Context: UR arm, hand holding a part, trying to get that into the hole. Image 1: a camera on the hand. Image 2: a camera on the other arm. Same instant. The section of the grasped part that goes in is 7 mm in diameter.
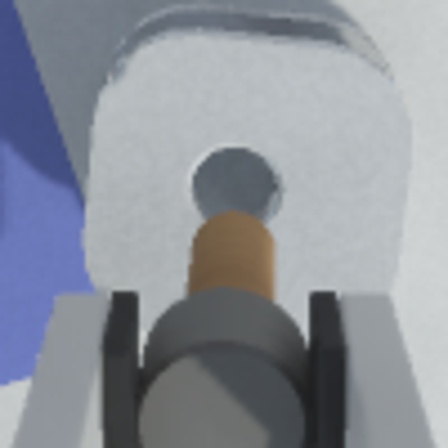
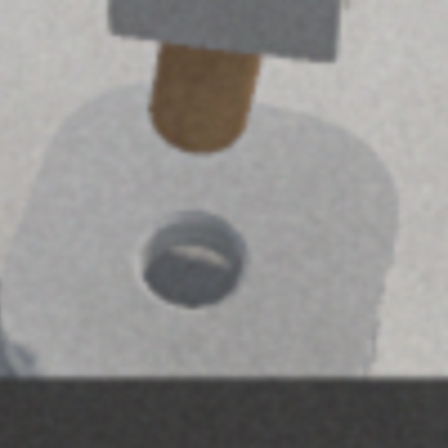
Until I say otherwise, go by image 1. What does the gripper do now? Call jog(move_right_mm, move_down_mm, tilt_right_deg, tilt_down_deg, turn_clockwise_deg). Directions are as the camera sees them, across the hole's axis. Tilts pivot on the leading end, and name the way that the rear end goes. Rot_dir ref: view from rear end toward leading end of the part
jog(0.0, -0.1, 1, -5, 0)
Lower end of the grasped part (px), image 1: (233, 251)
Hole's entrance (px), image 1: (234, 190)
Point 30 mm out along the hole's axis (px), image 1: (233, 284)
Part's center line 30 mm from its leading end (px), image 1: (222, 409)
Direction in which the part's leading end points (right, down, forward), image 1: [0.03, -0.37, 0.93]
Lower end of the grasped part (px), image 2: (198, 111)
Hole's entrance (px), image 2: (191, 260)
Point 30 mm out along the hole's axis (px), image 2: (199, 26)
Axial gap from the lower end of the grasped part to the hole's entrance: 20.1 mm
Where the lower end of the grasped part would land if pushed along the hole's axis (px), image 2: (192, 260)
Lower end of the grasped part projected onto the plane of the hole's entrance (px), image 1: (234, 191)
